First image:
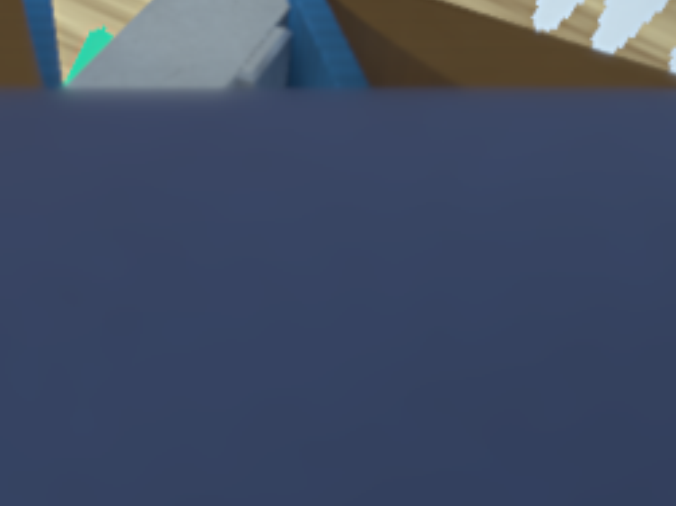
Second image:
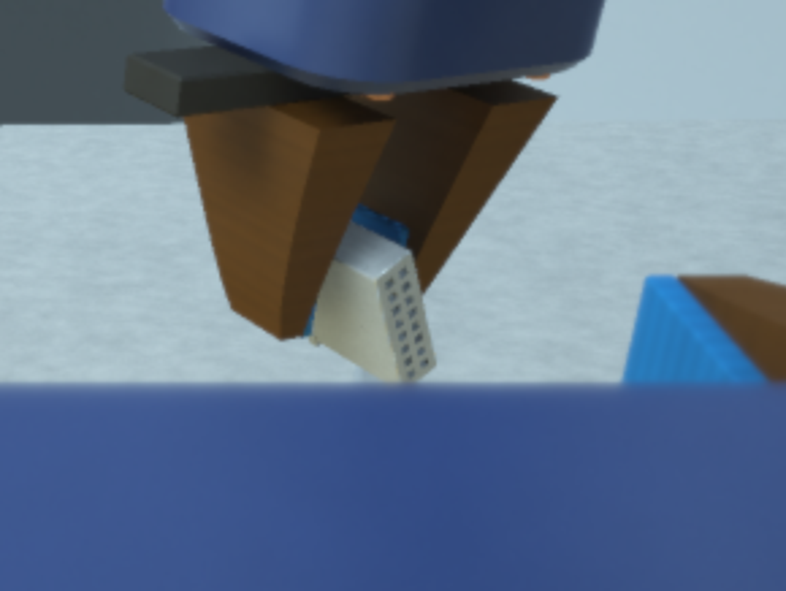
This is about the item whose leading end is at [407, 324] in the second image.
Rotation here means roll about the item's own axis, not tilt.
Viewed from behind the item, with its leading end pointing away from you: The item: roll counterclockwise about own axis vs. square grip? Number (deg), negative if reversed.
-28.2
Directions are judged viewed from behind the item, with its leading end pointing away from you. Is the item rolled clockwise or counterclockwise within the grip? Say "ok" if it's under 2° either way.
clockwise
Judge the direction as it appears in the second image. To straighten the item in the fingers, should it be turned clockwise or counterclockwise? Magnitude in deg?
28.2° clockwise
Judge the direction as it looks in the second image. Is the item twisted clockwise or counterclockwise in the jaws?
counterclockwise
